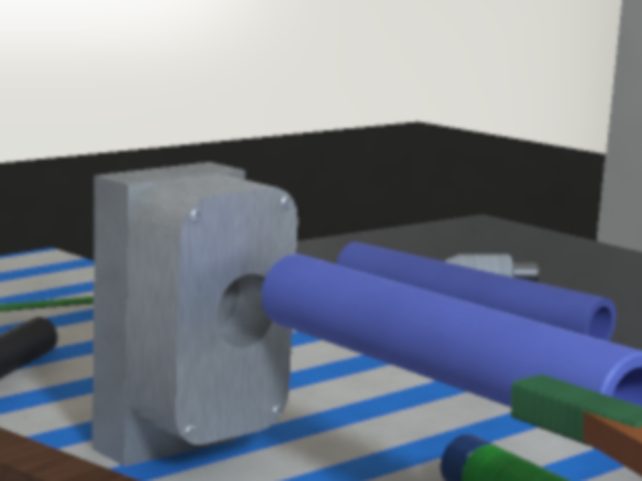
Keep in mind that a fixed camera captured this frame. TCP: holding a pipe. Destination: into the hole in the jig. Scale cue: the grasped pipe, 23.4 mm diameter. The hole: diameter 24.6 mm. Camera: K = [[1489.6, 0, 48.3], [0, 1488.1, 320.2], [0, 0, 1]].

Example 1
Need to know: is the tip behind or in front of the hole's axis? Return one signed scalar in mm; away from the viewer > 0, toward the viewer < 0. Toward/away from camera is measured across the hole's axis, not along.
6.0
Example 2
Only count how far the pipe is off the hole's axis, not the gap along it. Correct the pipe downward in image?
Yes
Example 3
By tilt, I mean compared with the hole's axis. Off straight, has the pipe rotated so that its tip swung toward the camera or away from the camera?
Away from the camera
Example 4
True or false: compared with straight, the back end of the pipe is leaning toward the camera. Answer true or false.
true
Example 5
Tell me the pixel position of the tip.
x=291, y=290
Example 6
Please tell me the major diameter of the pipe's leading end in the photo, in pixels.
74
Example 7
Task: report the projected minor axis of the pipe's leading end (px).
58
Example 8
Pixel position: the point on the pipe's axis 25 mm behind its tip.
x=341, y=306
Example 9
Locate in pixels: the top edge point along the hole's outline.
x=259, y=274
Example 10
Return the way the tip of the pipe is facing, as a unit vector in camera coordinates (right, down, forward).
[-0.47, -0.21, 0.86]
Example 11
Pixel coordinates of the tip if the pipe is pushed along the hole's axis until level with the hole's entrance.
x=270, y=283
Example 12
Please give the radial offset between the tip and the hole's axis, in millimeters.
12.3
